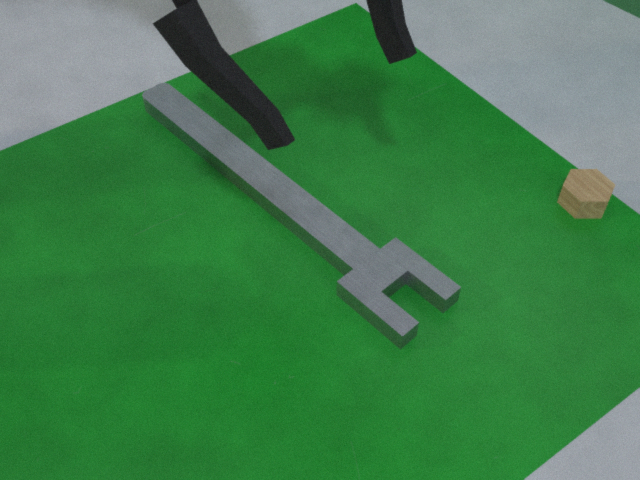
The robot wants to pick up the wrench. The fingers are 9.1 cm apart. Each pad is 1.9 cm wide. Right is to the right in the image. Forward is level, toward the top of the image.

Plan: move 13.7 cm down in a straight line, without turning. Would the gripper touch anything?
Yes.
